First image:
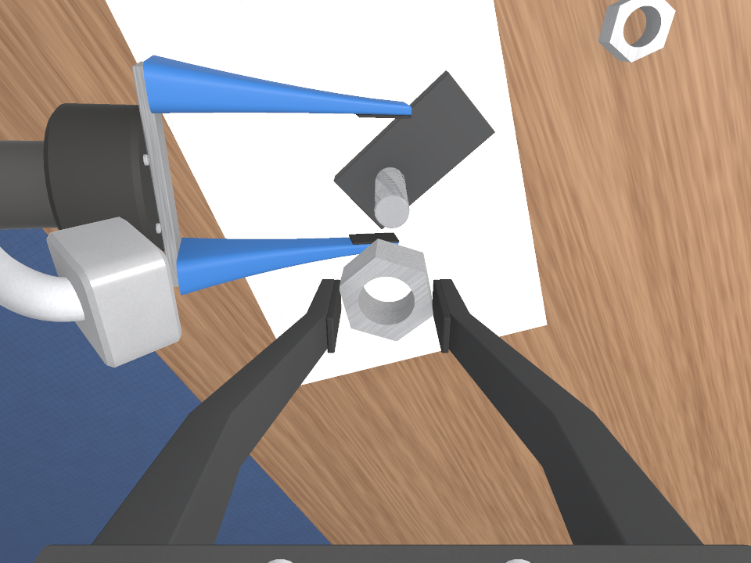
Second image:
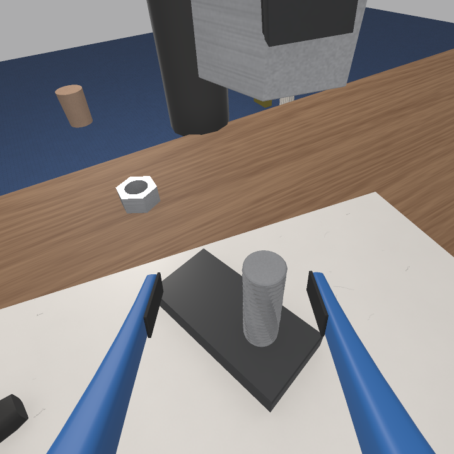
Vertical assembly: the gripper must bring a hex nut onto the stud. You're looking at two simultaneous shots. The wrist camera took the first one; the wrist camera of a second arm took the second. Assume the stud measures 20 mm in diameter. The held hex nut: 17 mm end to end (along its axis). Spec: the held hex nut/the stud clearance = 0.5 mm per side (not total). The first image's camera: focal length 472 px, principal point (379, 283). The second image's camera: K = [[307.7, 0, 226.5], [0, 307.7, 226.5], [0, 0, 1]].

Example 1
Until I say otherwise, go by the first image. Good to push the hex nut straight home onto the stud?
Not yet. Swing the hex nut's tail end 3° to the right, pivoting on its leading end. Move the hex nut 3 mm to the right and 2 mm away from the viewer. Then push it straight on.
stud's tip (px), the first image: (392, 212)
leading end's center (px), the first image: (388, 279)
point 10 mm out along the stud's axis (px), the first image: (392, 218)
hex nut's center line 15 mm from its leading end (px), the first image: (386, 298)
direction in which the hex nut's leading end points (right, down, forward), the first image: [0.05, -0.48, 0.87]
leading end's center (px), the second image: (274, 65)
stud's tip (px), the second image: (264, 266)
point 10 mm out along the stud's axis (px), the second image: (265, 251)
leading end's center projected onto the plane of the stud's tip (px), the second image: (262, 273)
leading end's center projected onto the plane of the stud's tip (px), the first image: (385, 210)
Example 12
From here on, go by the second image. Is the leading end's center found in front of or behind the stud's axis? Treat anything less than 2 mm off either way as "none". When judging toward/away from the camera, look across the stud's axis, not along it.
in front
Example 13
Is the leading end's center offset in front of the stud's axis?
yes
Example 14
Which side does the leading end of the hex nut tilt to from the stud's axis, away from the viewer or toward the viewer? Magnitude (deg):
away, 3°
